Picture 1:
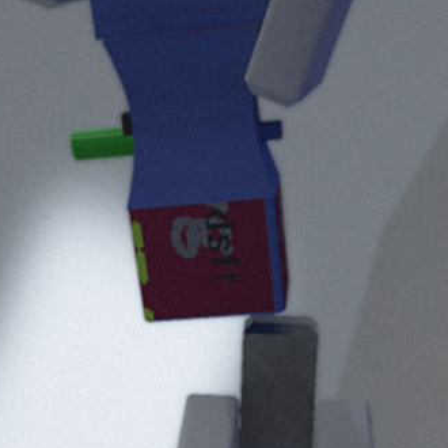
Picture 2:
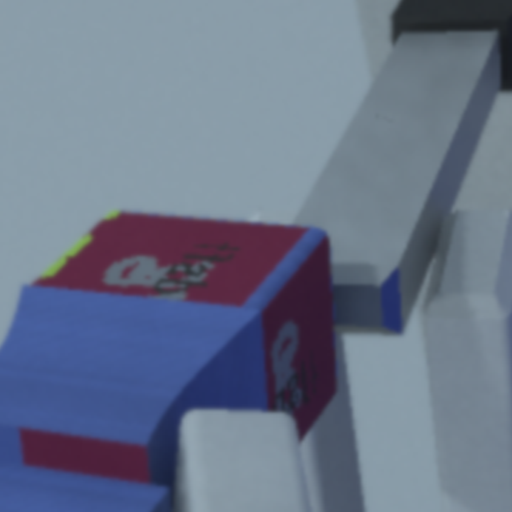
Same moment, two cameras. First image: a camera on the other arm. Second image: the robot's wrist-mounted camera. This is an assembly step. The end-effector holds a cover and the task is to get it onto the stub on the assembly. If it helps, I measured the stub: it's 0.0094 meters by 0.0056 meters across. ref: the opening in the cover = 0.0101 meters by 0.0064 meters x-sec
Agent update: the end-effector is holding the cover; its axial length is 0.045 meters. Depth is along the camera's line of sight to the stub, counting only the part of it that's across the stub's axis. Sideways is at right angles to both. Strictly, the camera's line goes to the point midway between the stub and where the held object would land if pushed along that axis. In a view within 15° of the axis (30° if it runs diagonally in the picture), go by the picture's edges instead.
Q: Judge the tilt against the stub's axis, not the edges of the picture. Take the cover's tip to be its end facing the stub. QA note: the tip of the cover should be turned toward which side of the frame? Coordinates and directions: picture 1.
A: Left
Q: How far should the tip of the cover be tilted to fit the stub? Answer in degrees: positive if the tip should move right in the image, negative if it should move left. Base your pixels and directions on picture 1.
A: -8°
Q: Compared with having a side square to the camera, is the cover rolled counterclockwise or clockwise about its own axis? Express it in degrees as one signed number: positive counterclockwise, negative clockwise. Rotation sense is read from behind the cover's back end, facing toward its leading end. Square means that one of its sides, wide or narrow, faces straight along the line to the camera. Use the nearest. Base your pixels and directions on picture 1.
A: -8
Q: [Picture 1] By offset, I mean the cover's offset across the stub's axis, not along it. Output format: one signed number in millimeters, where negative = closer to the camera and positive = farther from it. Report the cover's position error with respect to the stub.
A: 1.1
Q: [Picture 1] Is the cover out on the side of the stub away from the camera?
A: Yes
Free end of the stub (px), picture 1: (281, 318)
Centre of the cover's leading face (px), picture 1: (219, 301)
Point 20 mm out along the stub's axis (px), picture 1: (288, 158)
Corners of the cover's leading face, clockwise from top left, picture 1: (160, 290), (290, 280), (286, 313), (142, 324)
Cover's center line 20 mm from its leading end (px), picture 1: (201, 141)
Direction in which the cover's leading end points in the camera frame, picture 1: [0.10, 0.94, 0.33]
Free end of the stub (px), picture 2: (332, 305)
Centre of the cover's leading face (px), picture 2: (221, 302)
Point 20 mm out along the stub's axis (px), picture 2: (272, 430)
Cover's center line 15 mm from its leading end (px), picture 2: (140, 393)
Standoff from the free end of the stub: 1.7 mm
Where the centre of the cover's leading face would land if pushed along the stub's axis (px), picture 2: (227, 292)
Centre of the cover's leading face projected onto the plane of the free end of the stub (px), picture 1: (219, 314)
